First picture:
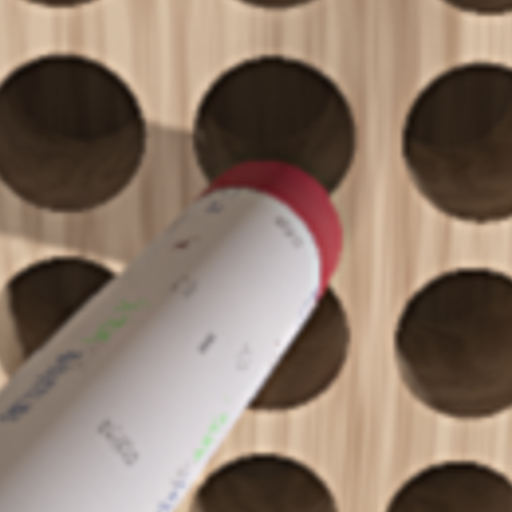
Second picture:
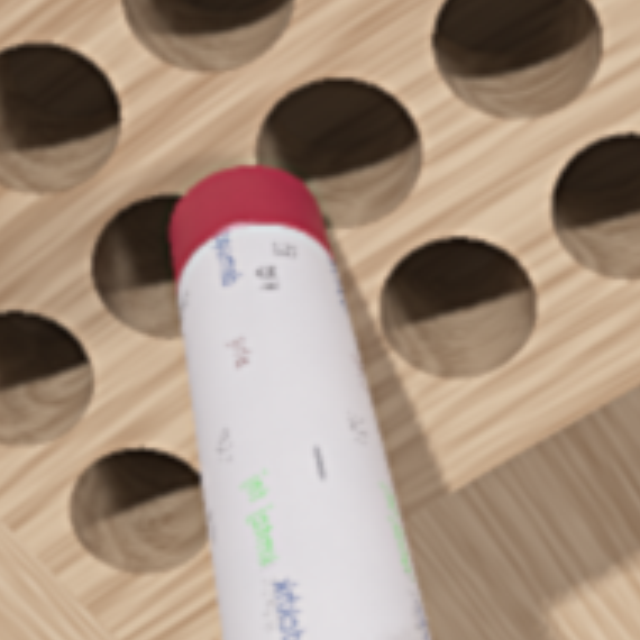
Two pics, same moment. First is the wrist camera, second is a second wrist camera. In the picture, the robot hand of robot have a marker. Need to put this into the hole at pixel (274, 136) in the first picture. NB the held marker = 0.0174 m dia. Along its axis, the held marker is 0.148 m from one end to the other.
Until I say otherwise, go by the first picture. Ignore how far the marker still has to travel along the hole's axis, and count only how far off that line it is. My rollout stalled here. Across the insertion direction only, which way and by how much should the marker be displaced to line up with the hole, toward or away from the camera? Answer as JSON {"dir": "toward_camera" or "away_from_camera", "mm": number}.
{"dir": "toward_camera", "mm": 10.6}
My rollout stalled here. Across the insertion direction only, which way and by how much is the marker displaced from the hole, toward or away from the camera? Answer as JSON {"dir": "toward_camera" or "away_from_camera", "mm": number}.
{"dir": "away_from_camera", "mm": 10.6}
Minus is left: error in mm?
-1.9 mm
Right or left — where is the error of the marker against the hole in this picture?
Left
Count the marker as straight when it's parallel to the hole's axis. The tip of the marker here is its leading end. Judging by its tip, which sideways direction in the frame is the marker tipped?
Right
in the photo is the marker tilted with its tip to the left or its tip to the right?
right
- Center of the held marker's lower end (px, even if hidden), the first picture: (270, 232)
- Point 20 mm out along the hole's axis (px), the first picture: (281, 182)
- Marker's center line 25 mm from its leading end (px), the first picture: (218, 294)
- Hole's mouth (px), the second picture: (171, 267)
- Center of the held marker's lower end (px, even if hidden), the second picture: (245, 224)
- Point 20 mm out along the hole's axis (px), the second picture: (156, 330)
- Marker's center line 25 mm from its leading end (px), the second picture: (269, 343)
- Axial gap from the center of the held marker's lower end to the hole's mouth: 2.0 mm
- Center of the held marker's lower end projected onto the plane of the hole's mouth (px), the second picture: (246, 219)
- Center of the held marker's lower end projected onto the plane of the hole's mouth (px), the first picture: (270, 227)
